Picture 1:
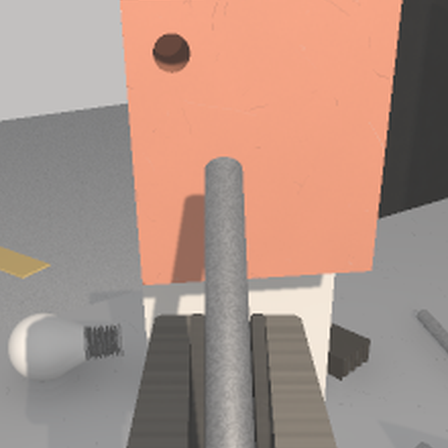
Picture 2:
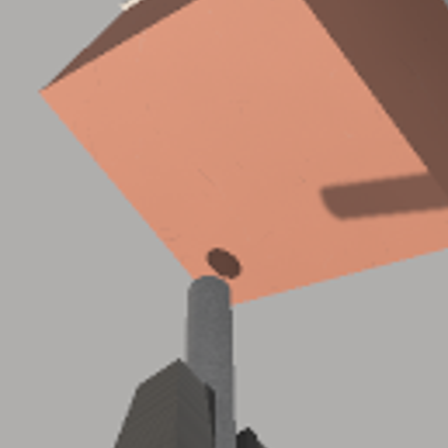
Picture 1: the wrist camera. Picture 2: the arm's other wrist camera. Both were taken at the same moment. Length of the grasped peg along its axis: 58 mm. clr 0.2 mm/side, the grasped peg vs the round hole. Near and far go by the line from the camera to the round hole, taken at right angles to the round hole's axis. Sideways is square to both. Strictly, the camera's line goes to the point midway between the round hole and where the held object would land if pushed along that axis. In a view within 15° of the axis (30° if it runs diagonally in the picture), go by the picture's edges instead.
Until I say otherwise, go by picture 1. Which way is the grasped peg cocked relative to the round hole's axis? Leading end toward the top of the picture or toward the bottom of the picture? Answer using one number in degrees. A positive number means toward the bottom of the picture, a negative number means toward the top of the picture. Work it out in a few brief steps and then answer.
Leading end at (223, 170)
50 mm back along its center line: (229, 439)
If it were straight, that would be at (277, 301)
The difference has a component of 169.6 px toward the bottom of the picture
At about 6.58 px/mm, that's 169.6 / 6.58 = 25.8 mm
Its back end leans asin(25.8 / 50) = 31° that way, so its leading end points toward the top of the picture
Answer: -31

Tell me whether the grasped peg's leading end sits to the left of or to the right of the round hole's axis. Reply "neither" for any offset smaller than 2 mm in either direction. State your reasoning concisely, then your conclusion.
Leading end at (223, 170), round hole at (171, 53)
Gap along the axis ≈ 21.6 mm
Pushed straight in, it lands at (211, 141)
Its miss has a component of 39.3 px right
Scale that way ≈ 4.82 px/mm
Offset = 39.3 / 4.82 = 8.2 mm
Answer: Right

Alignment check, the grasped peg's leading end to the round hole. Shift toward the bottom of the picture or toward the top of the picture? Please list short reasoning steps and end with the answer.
Leading end at (223, 170), round hole at (171, 53)
Gap along the axis ≈ 21.6 mm
Pushed straight in, it lands at (211, 141)
Its miss has a component of 88.6 px toward the bottom of the picture
Scale that way ≈ 4.97 px/mm
Offset = 88.6 / 4.97 = 17.8 mm
Answer: Up
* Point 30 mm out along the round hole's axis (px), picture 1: (179, 75)
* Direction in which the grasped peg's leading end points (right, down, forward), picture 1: [0.00, -0.85, 0.53]
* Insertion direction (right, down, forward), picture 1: [-0.09, -0.45, 0.89]
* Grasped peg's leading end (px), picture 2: (209, 293)
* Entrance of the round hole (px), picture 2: (223, 263)
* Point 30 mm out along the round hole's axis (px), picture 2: (143, 380)
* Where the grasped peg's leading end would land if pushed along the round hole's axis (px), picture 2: (266, 210)
